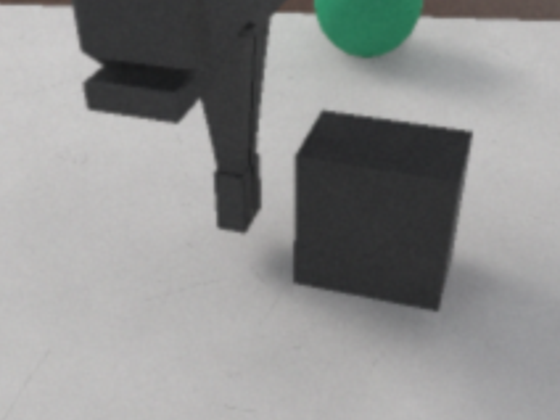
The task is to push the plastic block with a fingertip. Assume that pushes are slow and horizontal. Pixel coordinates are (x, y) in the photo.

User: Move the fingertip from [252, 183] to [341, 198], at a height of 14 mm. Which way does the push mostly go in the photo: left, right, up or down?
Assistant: right

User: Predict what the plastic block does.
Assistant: It slides, and turns clockwise by about 5° (seen from above).
